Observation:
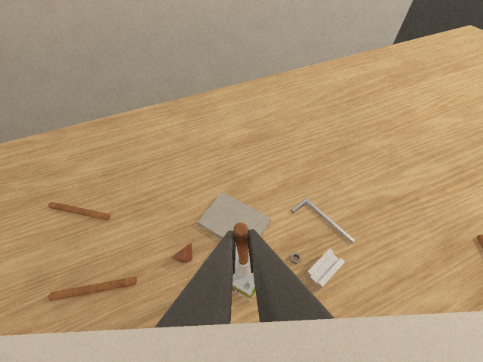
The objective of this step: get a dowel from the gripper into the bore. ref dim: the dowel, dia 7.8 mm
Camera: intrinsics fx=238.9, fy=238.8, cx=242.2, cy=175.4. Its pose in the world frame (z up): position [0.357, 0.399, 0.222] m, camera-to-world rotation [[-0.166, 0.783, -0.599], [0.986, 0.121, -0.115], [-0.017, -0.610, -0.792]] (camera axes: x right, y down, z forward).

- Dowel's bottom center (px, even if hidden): (243, 259)
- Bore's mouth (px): (243, 259)
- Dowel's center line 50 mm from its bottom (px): (242, 243)
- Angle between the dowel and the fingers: 33.3°
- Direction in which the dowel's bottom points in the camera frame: [0.03, 0.51, 0.86]
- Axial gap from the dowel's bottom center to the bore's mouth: 2.5 mm
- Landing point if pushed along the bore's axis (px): (244, 260)
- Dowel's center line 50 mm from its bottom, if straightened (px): (242, 234)

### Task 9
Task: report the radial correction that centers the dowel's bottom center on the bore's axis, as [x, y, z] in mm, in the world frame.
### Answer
[-0.7, -0.6, 0.0]

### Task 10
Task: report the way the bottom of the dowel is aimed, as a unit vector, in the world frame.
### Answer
[-0.12, -0.01, -0.99]

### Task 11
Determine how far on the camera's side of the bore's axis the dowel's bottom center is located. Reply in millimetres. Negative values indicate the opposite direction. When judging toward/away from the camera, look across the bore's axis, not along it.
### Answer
0.8

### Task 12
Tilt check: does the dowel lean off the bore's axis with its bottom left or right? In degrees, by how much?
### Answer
Right, 0.9°

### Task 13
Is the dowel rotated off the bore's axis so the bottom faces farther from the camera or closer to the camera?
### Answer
Farther

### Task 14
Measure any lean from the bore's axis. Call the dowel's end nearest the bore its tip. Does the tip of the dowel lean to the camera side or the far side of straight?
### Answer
It leans to the far side, by 6.7°.
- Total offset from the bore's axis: 1.0 mm
